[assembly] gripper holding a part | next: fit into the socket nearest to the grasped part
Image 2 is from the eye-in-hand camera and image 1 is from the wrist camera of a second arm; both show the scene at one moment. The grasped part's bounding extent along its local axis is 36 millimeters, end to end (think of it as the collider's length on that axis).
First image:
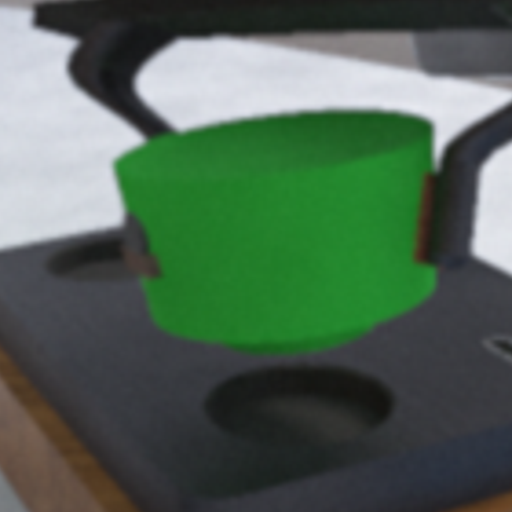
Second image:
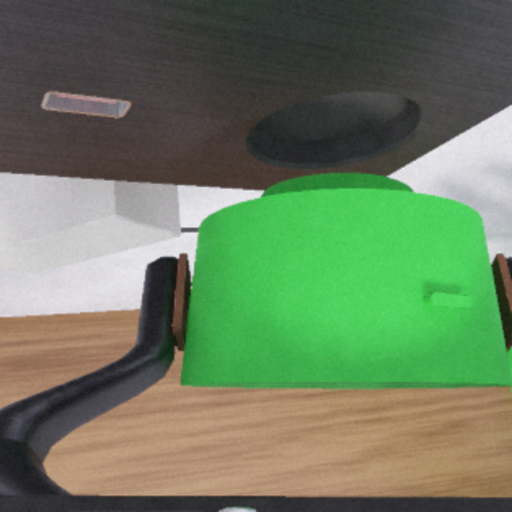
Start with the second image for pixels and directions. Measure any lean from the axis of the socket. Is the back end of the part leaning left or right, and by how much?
Left, 6.1°
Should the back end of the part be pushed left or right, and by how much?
Right, 6.1°
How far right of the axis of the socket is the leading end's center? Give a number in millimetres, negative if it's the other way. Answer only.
-1
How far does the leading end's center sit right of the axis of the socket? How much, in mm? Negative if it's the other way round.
-1
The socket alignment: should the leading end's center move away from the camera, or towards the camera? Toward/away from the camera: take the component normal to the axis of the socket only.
Away
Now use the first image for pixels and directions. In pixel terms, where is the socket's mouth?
(299, 401)
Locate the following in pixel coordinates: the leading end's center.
(296, 326)
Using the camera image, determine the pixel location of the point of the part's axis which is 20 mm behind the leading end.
(283, 223)
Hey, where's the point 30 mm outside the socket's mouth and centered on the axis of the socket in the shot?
(296, 251)
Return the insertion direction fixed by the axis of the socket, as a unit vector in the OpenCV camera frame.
[0.03, 0.86, 0.50]
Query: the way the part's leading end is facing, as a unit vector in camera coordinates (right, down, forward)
[0.13, 0.88, 0.46]
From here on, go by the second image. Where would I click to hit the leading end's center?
(336, 198)
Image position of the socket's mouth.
(334, 135)
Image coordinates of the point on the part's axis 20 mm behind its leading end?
(338, 300)
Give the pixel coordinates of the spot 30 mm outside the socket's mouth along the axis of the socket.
(355, 279)
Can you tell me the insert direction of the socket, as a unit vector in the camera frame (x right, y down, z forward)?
[-0.10, -0.96, 0.25]
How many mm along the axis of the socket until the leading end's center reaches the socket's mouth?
14 mm
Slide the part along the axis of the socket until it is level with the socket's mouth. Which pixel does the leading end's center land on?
(326, 131)
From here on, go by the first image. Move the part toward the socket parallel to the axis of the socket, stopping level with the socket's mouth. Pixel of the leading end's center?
(298, 395)
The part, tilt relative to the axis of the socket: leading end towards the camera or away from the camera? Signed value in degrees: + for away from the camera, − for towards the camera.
-2.9
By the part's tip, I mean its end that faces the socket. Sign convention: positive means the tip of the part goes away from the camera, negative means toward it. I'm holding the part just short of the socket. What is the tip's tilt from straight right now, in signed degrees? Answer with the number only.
-2.9
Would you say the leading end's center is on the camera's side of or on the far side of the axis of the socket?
Far side
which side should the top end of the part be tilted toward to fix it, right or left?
right
